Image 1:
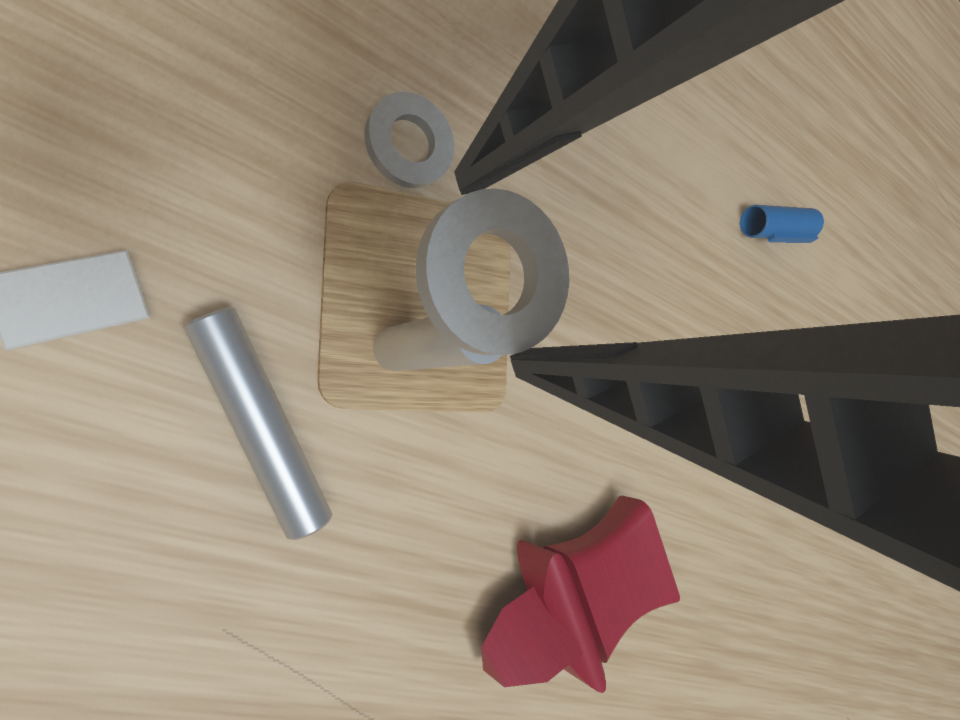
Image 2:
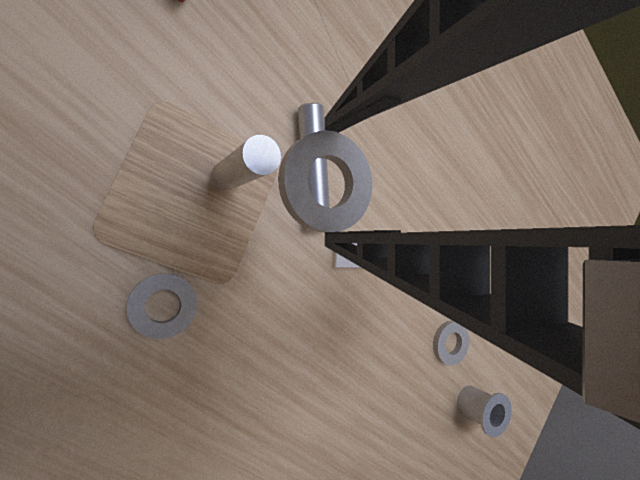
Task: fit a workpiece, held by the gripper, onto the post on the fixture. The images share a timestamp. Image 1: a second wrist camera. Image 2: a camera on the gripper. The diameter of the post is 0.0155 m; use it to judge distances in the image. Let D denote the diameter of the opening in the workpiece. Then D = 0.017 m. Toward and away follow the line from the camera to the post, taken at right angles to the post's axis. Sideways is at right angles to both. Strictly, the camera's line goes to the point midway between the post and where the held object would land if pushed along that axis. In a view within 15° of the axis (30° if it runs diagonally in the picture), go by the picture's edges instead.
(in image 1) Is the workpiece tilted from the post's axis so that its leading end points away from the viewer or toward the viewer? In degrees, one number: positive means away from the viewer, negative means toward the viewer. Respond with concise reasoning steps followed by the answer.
Leading end at (489, 275)
10 mm back along its center line: (514, 268)
If it were straight, that would be at (515, 267)
The difference has a component of 1.0 px toward the viewer
At about 4.36 px/mm, that's 1.0 / 4.36 = 0.2 mm
Its back end leans asin(0.2 / 10) = 1° that way, so its leading end points away from the viewer
So: 1

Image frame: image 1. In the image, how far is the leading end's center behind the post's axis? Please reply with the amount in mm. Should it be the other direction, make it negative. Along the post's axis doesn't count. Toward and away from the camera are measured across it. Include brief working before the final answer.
Image 1: leading end at (489, 275), post at (483, 334)
Image 2: leading end at (323, 183), post at (262, 154)
Let g be the gap along the axis, d the offset away from image 1's camera, and s the offset downward in image 1
s ≈ -12.7 mm
In image 1 it looks 3.1 mm out along the axis: 0.5 g + 0.86 d + 0.07 s = 3.1
In image 2 it looks 12.7 mm out along the axis: 0.36 g - 0.73 d + 0.58 s = 12.7
Solving: g = 29.9 mm, d = -12.7 mm
So: -12.7

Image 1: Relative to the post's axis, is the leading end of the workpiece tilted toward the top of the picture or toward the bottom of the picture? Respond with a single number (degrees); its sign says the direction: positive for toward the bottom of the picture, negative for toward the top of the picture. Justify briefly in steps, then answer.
Leading end at (489, 275)
10 mm back along its center line: (514, 268)
If it were straight, that would be at (515, 267)
The difference has a component of 1.4 px toward the bottom of the picture
At about 5.31 px/mm, that's 1.4 / 5.31 = 0.3 mm
Its back end leans asin(0.3 / 10) = 2° that way, so its leading end points toward the top of the picture
So: -2

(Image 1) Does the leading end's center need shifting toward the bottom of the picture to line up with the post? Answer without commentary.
yes
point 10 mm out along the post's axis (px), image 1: (503, 331)
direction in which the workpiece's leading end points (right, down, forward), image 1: [-0.48, 0.00, 0.88]
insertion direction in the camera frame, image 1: [-0.49, 0.03, 0.87]
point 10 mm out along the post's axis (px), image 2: (270, 150)
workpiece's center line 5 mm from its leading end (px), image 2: (330, 181)
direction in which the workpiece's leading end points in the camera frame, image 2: [-0.48, 0.00, 0.88]
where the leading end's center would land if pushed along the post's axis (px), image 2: (289, 192)
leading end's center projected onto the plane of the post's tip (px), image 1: (428, 295)

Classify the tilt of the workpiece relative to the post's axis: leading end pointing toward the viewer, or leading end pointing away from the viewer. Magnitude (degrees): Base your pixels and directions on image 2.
toward, 2°
